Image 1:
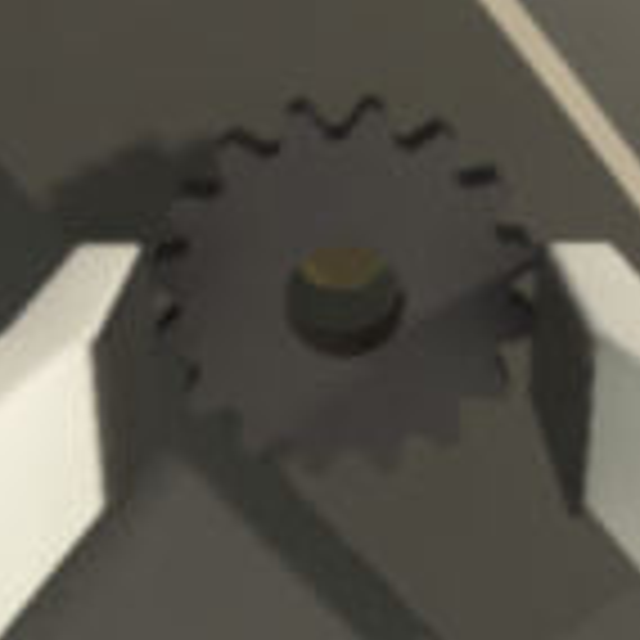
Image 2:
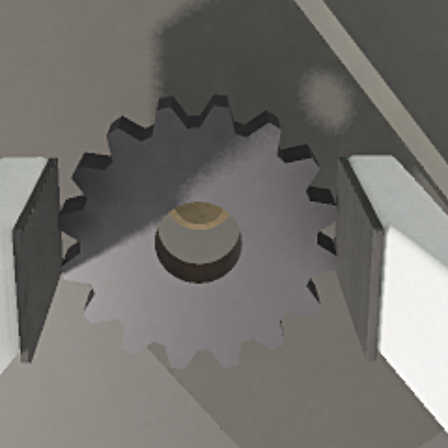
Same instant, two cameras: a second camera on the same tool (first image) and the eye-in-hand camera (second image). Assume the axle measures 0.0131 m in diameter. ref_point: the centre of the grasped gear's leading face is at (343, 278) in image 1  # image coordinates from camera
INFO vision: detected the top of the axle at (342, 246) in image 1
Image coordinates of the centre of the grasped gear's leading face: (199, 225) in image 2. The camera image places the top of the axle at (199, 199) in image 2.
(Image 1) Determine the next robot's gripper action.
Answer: It's lined up and straight, so slide it straight on.
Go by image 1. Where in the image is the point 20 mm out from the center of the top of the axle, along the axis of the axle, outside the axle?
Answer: (343, 299)
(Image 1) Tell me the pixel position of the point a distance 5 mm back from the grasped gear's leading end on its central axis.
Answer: (343, 292)
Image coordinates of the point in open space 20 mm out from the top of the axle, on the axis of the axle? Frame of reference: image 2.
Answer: (198, 241)
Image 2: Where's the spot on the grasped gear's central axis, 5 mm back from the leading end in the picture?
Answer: (198, 236)
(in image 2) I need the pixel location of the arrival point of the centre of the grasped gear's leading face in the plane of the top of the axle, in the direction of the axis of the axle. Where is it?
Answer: (199, 199)
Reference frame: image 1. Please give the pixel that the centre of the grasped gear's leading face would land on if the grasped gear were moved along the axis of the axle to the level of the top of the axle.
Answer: (342, 245)
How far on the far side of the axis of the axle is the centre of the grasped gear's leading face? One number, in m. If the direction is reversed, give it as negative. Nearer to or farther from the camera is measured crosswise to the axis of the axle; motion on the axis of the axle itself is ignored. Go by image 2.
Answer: +0.0001
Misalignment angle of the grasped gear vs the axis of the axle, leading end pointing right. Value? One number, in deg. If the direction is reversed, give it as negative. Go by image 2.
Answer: 0
